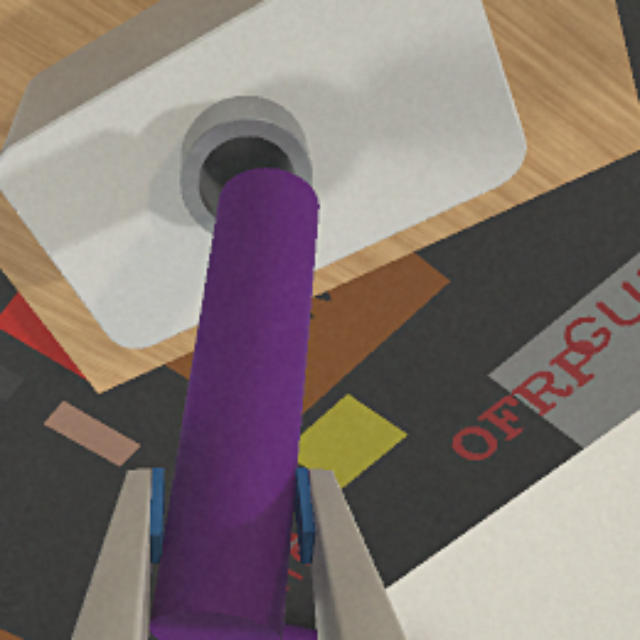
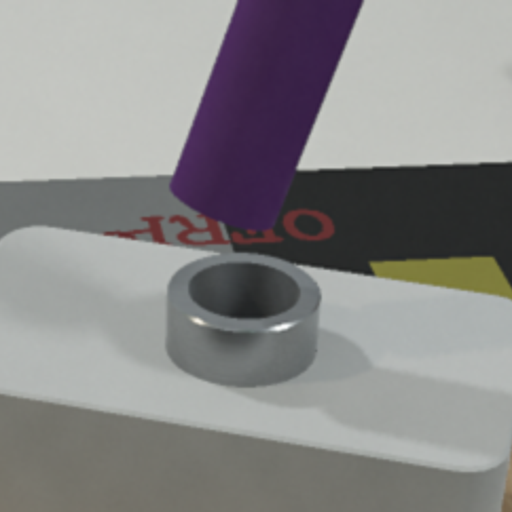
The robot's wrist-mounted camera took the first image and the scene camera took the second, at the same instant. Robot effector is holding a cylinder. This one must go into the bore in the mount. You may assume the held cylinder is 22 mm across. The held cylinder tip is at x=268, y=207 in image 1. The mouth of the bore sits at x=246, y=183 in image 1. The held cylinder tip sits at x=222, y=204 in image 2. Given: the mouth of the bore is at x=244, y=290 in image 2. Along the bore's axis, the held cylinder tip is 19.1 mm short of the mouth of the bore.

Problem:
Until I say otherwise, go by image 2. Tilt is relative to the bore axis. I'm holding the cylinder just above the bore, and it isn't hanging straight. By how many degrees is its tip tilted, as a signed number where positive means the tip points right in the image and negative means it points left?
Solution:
-18°
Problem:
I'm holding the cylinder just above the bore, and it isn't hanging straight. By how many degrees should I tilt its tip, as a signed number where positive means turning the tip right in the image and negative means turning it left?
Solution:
18°
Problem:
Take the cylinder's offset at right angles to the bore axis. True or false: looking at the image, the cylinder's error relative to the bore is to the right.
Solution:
False
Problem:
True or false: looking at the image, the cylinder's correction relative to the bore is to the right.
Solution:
True
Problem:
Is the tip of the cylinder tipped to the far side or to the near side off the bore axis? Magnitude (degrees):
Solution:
Near side, 9 degrees
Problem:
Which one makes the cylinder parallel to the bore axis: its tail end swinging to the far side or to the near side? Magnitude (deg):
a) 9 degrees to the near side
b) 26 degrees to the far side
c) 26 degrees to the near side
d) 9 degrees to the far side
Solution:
a
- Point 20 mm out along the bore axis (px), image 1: x=250, y=223
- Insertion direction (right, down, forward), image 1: [0.00, -0.65, 0.76]
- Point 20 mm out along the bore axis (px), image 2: x=249, y=201
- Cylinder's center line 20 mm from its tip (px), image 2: x=258, y=110
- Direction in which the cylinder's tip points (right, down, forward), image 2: [-0.35, 0.83, 0.44]
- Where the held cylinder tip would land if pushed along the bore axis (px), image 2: x=218, y=288
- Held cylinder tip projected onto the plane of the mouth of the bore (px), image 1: x=263, y=169
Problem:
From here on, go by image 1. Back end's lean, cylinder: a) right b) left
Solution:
b
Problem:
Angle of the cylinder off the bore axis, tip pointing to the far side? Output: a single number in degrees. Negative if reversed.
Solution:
-17
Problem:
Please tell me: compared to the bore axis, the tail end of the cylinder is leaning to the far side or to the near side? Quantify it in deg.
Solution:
Far side, 17 degrees
